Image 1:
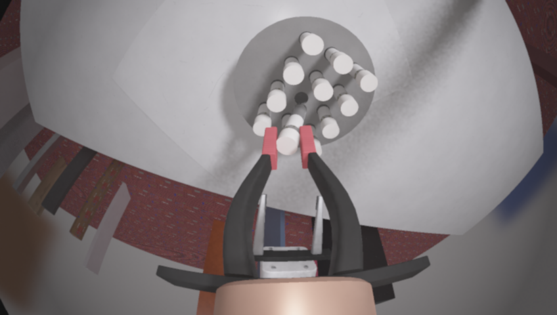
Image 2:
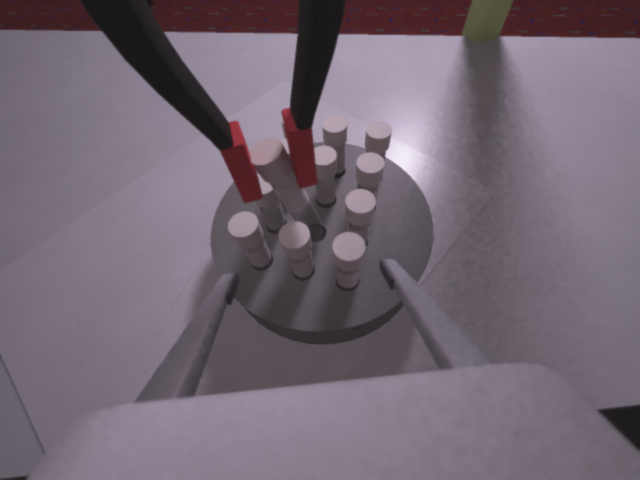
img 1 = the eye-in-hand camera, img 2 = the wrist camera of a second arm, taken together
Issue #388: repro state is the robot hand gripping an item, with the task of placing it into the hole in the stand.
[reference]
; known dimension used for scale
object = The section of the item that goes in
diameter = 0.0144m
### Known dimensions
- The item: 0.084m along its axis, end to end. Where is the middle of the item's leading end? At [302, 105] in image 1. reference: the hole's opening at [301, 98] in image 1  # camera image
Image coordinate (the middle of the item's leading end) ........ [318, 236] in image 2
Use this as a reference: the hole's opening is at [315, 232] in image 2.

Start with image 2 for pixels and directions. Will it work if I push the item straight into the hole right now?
Not yet. Tilt the item's tail end 13 degrees right, pivoting on its tip. Shift the item 1 mm left and 6 mm to the far side. Then guide it straight in.
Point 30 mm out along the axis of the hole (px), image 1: [303, 110]
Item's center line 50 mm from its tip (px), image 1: [294, 125]
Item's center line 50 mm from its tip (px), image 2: [292, 193]
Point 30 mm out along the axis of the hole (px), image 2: [312, 208]
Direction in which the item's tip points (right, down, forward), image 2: [0.29, 0.47, 0.84]
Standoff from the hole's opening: 5 mm
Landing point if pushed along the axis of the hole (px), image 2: [318, 239]
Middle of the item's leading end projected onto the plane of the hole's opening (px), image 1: [301, 103]

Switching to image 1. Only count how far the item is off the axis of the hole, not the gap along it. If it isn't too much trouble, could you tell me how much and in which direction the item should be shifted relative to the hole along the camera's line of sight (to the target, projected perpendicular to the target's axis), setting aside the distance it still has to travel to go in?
6 mm toward the camera

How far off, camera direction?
6 mm too far from the camera.
